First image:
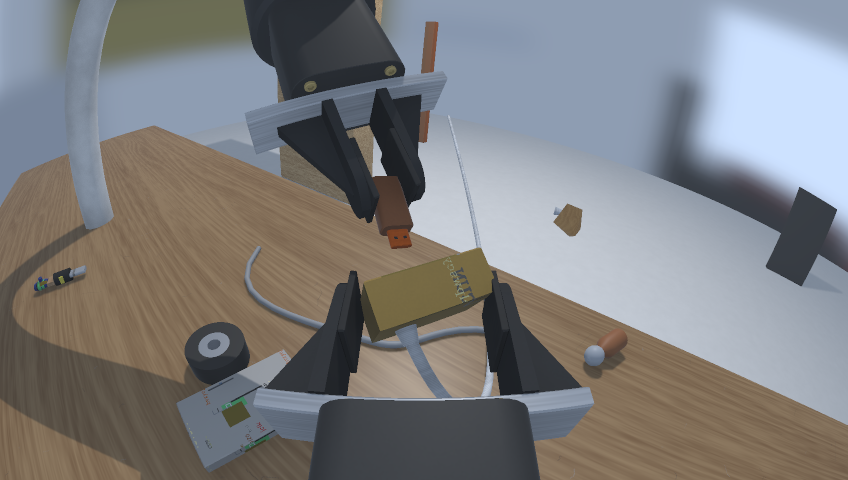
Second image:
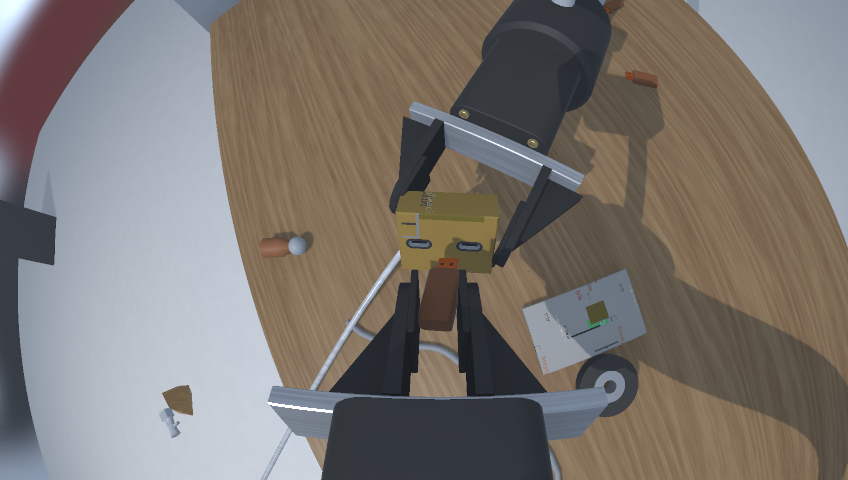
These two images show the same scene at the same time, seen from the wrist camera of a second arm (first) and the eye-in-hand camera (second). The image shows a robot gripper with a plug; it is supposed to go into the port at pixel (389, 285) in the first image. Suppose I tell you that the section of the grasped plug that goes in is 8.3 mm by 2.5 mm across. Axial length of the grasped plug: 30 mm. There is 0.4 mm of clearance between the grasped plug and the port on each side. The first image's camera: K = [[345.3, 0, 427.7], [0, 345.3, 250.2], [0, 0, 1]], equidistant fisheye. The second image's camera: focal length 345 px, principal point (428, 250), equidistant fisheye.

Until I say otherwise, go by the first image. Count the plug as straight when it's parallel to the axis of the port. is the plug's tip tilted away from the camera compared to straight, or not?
no
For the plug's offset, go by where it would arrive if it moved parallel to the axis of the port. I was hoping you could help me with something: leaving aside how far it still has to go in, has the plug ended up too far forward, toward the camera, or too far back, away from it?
forward
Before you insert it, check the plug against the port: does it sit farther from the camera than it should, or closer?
Closer
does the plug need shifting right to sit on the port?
no
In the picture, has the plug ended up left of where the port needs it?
No
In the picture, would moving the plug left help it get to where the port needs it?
Yes
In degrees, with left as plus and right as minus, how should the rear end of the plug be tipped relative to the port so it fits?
+4.1°
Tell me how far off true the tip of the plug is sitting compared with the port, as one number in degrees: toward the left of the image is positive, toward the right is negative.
4.1°
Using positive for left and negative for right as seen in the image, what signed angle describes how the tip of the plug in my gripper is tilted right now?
4.1°
